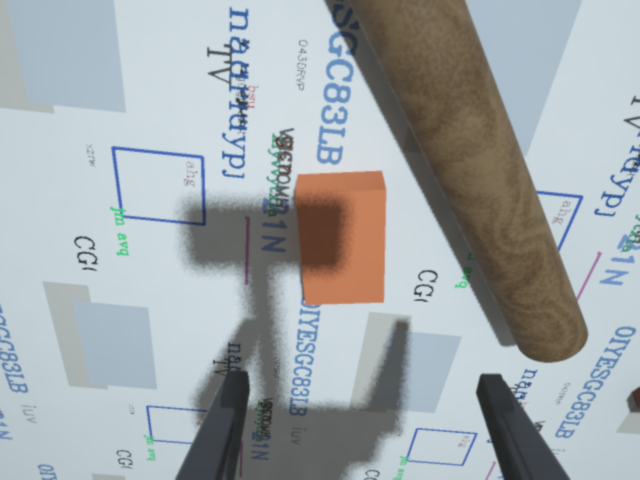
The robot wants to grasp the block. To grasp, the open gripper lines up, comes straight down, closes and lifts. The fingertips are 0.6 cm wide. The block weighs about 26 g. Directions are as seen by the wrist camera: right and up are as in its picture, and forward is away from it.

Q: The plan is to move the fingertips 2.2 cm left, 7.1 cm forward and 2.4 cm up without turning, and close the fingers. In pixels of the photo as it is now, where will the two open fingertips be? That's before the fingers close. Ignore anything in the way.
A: (222, 277) and (370, 278)

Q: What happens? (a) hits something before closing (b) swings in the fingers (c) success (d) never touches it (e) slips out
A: a

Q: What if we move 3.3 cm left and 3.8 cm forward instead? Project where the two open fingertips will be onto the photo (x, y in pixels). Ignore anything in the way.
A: (173, 349) and (350, 351)

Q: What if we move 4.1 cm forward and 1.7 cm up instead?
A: (266, 301) and (440, 302)
